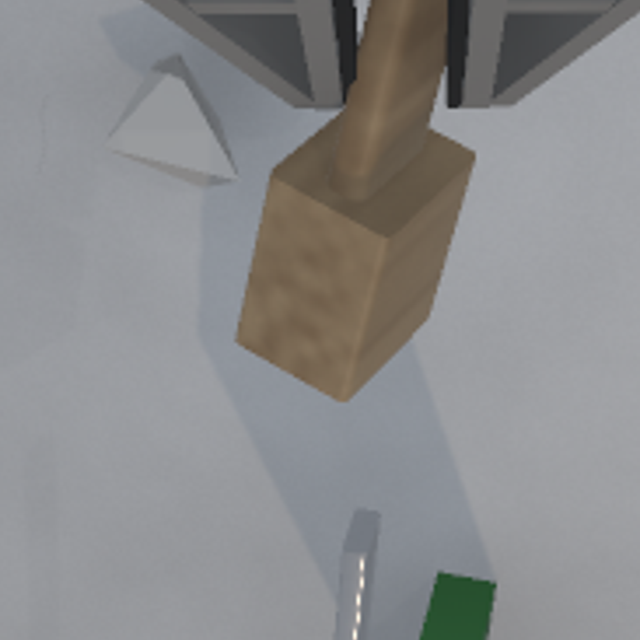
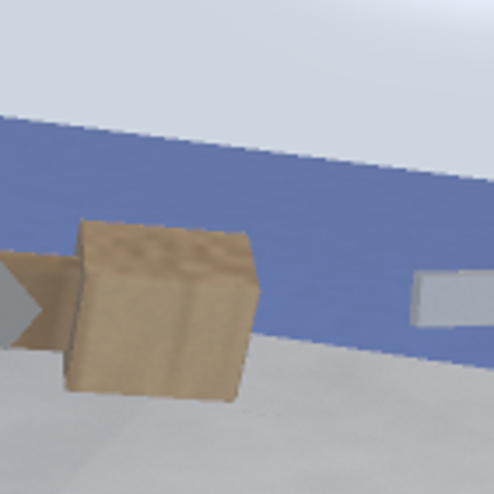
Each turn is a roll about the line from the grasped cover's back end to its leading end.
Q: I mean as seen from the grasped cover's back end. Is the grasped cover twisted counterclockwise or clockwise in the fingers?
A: Clockwise

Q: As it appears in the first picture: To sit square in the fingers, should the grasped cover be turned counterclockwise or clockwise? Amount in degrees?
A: 30.7° counterclockwise

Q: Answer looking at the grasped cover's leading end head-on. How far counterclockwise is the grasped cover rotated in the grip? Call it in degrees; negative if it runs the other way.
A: 30.7

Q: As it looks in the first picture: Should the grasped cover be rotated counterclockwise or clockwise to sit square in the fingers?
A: Counterclockwise
